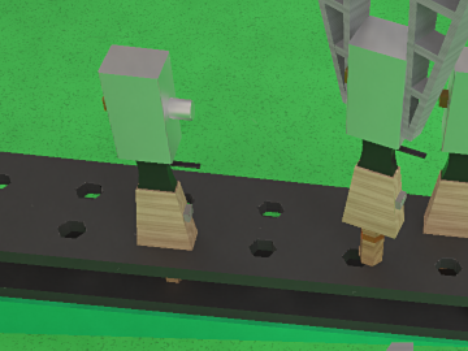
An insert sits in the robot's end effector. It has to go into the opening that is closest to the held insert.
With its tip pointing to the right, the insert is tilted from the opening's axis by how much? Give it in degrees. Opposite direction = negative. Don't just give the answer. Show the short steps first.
Tip at [370, 257]
50 mm back along its center line: [378, 150]
If it were straight, that would be at [381, 144]
The difference has a component of 2.0 px to the left
At about 3.11 px/mm, that's 2.0 / 3.11 = 0.6 mm
Its tail end leans asin(0.6 / 50) = 1° that way, so its tip points to the right
=> +1

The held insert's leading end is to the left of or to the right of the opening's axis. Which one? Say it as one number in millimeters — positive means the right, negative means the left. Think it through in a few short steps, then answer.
Tip at [370, 257], opening at [356, 257]
Gap along the axis ≈ 0.4 mm
Pushed straight in, it lands at [370, 258]
Its miss has a component of 14.4 px to the right
Scale that way ≈ 2.67 px/mm
Offset = 14.4 / 2.67 = 5.4 mm
=> +5.4

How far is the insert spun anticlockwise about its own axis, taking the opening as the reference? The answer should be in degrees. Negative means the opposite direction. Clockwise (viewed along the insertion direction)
-17

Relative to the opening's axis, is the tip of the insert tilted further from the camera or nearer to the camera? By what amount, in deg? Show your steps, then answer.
Tip at [370, 257]
50 mm back along its center line: [378, 150]
If it were straight, that would be at [381, 144]
The difference has a component of 6.2 px nearer to the camera
At about 1.89 px/mm, that's 6.2 / 1.89 = 3.3 mm
Its tail end leans asin(3.3 / 50) = 4° that way, so its tip points further from the camera
=> further, 4 degrees
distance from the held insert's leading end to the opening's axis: 5.4 mm
